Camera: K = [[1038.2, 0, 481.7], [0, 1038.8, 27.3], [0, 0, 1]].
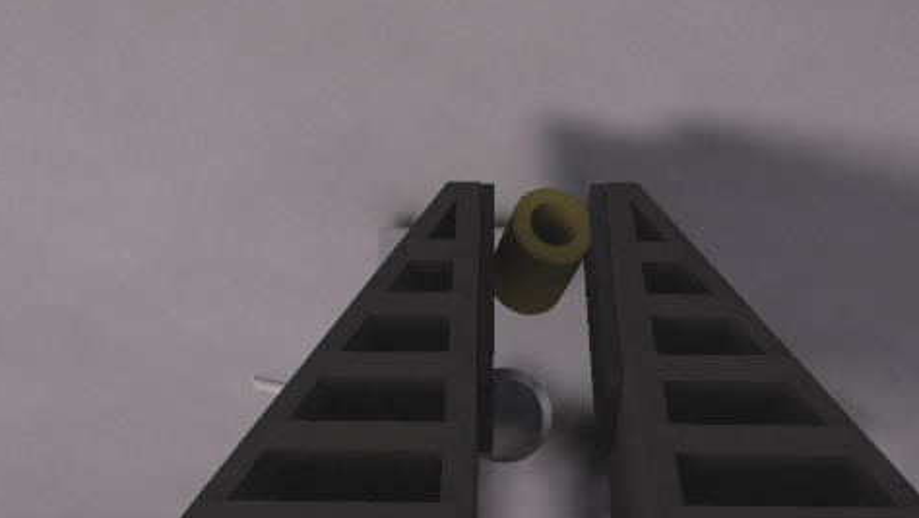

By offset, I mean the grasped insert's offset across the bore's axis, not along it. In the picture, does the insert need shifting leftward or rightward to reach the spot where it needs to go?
It needs shifting leftward.
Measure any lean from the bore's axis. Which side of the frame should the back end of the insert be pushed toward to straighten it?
Left
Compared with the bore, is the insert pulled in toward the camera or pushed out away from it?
Pushed out
